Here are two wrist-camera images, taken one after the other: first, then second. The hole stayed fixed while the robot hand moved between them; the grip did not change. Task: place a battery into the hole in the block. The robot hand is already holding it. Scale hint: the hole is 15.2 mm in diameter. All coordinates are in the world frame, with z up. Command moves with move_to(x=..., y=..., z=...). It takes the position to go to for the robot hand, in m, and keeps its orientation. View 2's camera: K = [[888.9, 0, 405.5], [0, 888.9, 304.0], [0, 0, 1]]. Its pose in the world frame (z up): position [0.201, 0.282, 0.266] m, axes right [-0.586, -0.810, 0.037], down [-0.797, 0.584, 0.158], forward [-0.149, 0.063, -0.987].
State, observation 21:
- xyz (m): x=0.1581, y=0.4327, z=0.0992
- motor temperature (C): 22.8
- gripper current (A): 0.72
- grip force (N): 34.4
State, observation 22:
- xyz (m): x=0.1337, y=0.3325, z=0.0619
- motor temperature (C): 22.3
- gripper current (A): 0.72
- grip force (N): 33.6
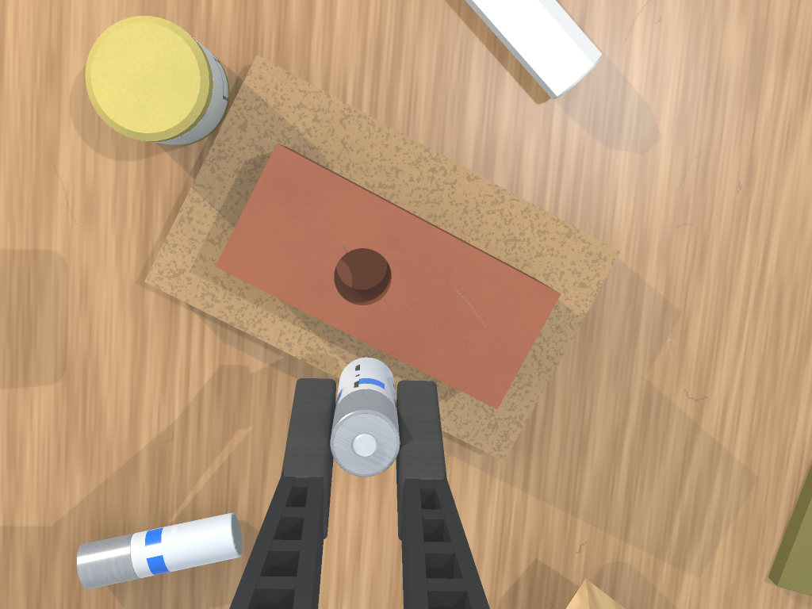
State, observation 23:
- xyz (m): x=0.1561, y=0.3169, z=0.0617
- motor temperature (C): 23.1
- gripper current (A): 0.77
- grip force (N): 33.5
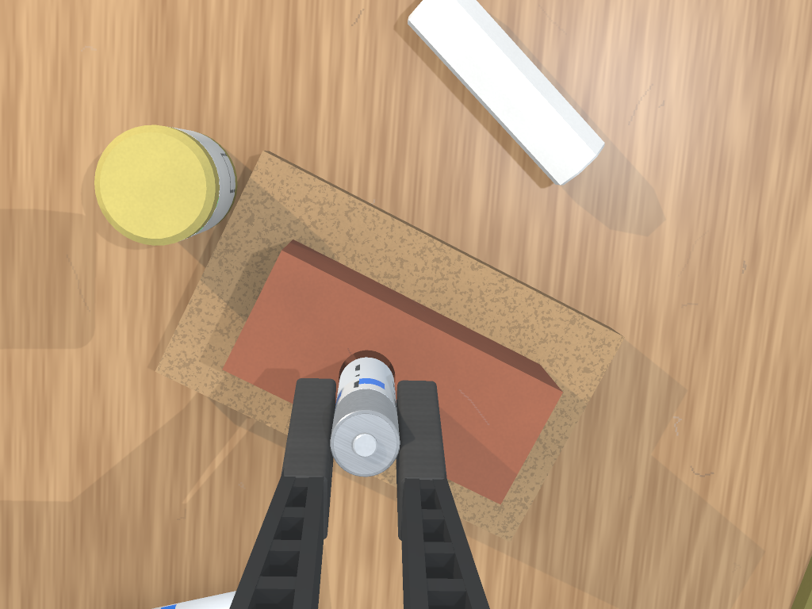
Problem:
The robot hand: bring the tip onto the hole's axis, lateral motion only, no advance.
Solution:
move_to(x=0.1561, y=0.3169, z=0.0617)
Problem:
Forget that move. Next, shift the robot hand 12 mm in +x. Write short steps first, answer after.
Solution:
Now at x=0.1561, y=0.3169, z=0.0617
Move by x=0.0120, y=0.0000, z=0.0000
x: 0.1561 + 0.0120 = 0.1681
y: 0.3169 + 0.0000 = 0.3169
z: 0.0617 + 0.0000 = 0.0617
=> move_to(x=0.1681, y=0.3169, z=0.0617)
